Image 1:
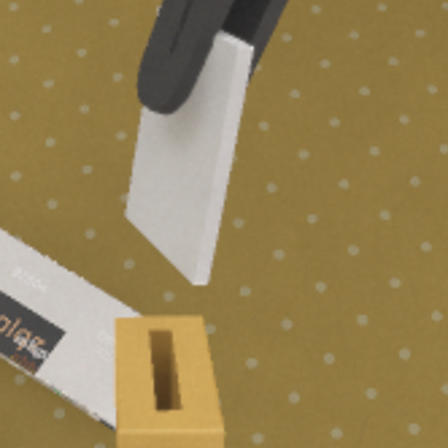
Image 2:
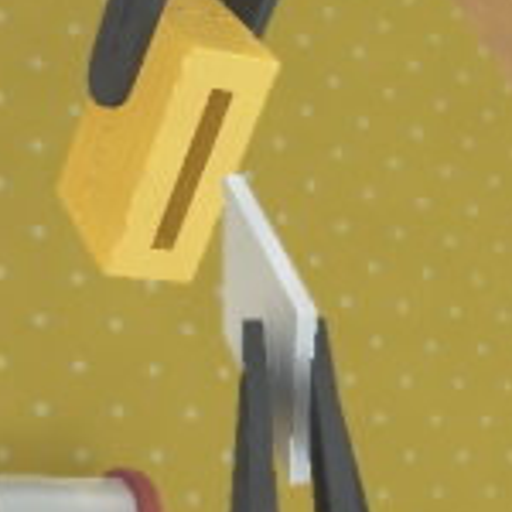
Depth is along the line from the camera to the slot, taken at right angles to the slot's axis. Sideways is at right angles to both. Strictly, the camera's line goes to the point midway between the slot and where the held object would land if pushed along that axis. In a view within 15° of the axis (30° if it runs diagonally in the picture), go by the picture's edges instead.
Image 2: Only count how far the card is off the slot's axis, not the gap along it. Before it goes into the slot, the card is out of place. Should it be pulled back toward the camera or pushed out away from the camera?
Pulled back
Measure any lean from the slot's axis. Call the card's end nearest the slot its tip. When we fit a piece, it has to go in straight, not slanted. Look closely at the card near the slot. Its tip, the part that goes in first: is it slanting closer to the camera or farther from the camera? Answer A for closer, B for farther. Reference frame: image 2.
B
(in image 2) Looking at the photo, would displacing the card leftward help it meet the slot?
No
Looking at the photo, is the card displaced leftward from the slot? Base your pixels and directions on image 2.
Yes
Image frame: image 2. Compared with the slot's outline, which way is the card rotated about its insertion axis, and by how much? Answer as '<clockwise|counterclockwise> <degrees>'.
counterclockwise 21
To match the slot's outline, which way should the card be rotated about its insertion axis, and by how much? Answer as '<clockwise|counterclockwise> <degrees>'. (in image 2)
clockwise 21
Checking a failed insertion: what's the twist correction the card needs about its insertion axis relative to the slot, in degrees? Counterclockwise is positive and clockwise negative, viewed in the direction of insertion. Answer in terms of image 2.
-21°
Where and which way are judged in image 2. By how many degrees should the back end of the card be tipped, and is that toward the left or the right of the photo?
5°, toward the right.
